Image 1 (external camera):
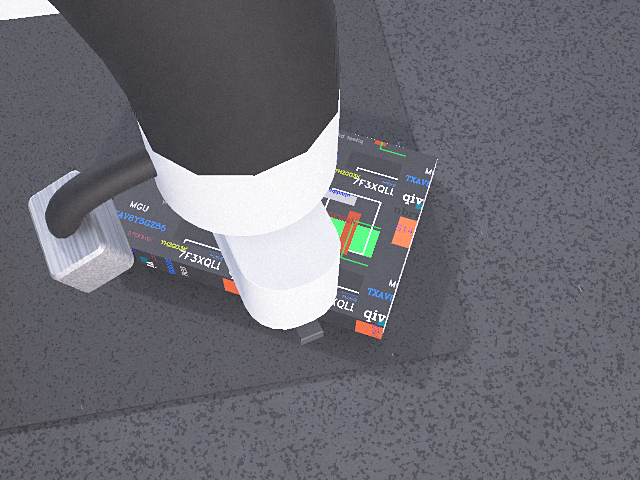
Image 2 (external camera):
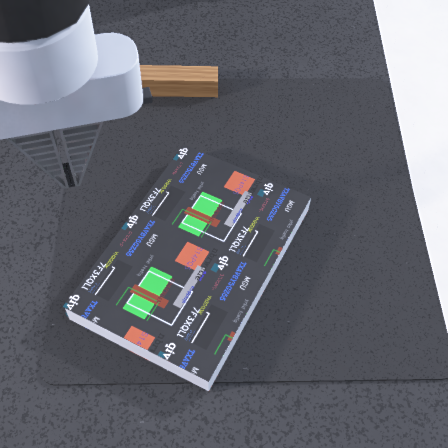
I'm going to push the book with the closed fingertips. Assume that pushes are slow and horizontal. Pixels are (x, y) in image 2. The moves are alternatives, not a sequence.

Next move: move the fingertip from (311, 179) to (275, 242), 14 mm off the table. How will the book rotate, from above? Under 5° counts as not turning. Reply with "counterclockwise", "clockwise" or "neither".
clockwise

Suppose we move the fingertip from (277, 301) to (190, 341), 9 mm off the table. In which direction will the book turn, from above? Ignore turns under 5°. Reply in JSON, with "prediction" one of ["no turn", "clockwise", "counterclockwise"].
{"prediction": "clockwise"}

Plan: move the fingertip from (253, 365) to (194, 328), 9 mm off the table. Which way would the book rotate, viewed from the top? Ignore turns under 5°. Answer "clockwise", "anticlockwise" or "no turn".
clockwise
